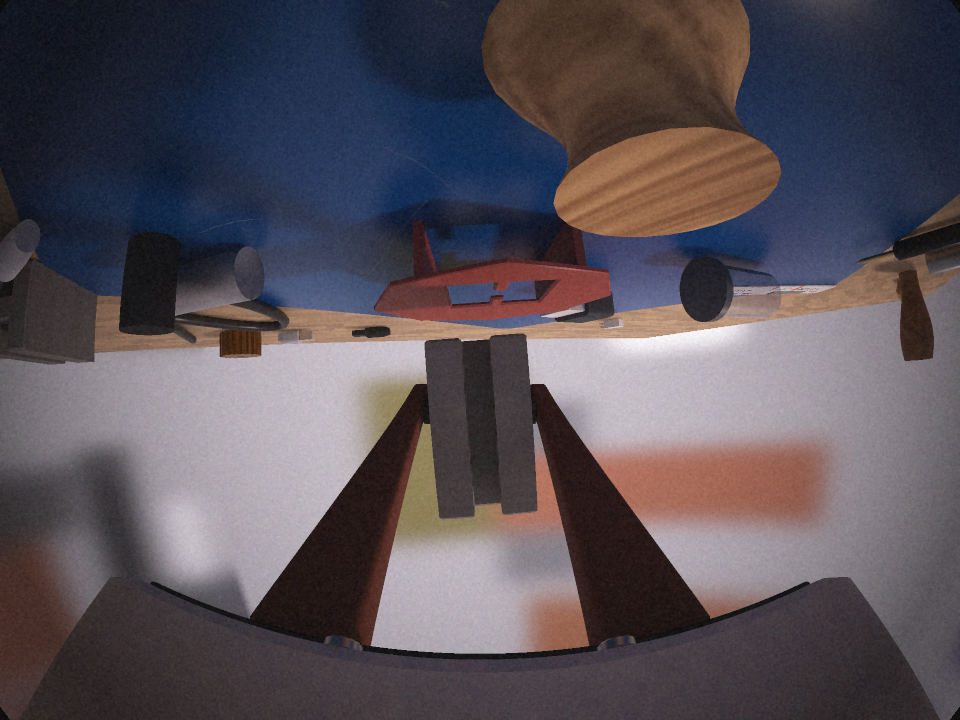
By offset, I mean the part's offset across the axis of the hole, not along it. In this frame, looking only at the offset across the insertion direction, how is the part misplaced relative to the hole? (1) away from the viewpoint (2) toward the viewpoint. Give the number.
2
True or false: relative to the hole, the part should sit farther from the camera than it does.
True
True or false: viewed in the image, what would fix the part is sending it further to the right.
True
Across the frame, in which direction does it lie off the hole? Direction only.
left
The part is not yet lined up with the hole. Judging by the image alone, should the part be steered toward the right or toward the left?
Toward the right
